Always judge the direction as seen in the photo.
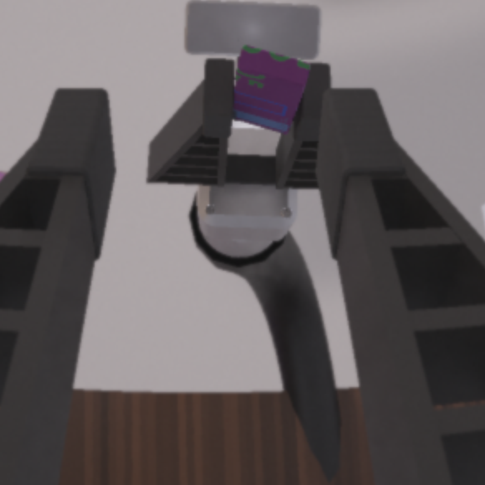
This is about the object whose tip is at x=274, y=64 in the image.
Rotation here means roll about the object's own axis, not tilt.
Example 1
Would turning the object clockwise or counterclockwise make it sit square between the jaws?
Counterclockwise
